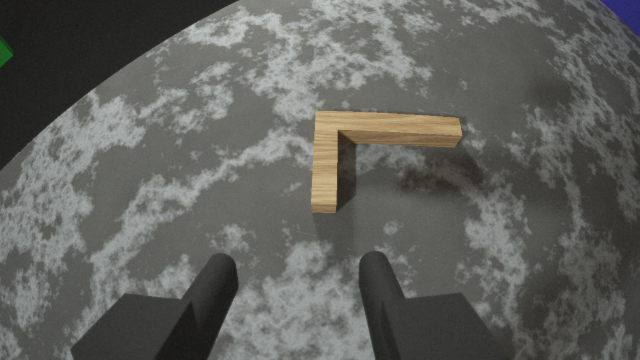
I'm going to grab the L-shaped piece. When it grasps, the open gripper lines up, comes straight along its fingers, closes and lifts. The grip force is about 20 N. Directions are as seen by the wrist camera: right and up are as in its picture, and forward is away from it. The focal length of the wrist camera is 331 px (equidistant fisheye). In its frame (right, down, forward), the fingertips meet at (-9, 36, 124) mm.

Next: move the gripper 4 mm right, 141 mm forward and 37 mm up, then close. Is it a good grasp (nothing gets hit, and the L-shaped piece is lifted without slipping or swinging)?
Yes
